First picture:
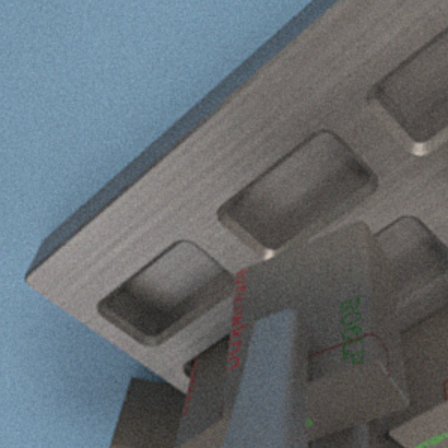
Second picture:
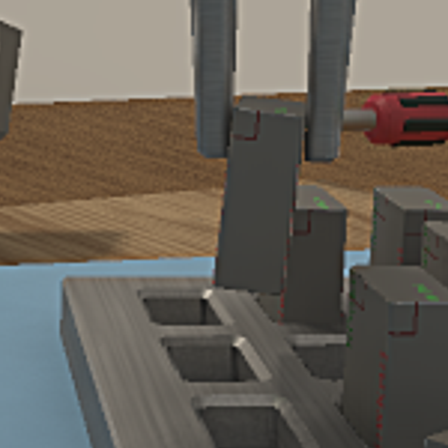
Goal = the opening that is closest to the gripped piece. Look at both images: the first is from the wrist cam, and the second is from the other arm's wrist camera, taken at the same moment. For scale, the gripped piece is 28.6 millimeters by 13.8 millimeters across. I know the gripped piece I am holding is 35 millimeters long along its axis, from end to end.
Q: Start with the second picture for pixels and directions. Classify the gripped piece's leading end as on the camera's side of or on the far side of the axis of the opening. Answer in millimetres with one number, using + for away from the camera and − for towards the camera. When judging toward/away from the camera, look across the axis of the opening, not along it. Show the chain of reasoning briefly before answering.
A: The second picture: leading end at (251, 277), opening at (213, 357)
The first picture: leading end at (313, 269), opening at (296, 199)
Let g be the gap along the axis, d the offset away from the second picture's camera, and s the offset to the right in the second picture
s ≈ 6.8 mm
In the second picture it looks 16.3 mm out along the axis: 0.96 g + 0.28 d = 16.3
In the first picture it looks 5.0 mm across the axis (right is positive): 0.79 d + 0.62 s = 5.0
Solving: g = 16.7 mm, d = 1.0 mm
Answer: 1.0
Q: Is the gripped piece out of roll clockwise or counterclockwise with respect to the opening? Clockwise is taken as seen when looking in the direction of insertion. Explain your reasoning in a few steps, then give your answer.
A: Across its leading end, its midline runs from (217, 273) to (285, 281)
Matched to the opening, that would run from (217, 274) to (284, 279)
So it's rolled about 14° clockwise
Answer: Clockwise
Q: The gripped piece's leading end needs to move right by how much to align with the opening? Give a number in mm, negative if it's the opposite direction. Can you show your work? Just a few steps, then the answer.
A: Leading end at (251, 277), opening at (213, 357)
Gap along the axis ≈ 16.7 mm
Pushed straight in, it lands at (247, 357)
Its miss has a component of 33.5 px right
Scale that way ≈ 4.93 px/mm
Offset = 33.5 / 4.93 = 6.8 mm
Answer: -6.8
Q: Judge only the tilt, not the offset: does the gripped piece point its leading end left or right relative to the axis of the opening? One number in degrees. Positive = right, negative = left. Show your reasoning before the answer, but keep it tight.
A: Leading end at (251, 277)
30 mm back along its center line: (269, 131)
If it were straight, that would be at (259, 130)
The difference has a component of 10.5 px right
At about 5.0 px/mm, that's 10.5 / 5.0 = 2.1 mm
Its tail end leans asin(2.1 / 30) = 4° that way, so its leading end points left
Answer: -4
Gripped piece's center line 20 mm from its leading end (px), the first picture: (314, 343)
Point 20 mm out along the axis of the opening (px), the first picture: (289, 257)
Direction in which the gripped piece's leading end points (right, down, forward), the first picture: [-0.04, -0.68, 0.73]
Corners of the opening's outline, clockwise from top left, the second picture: (166, 337), (237, 337), (264, 378), (187, 379)
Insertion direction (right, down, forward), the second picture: [-0.06, 0.99, 0.13]
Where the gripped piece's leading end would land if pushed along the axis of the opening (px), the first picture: (317, 220)
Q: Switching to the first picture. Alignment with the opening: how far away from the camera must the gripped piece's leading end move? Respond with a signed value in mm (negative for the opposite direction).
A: -4.9
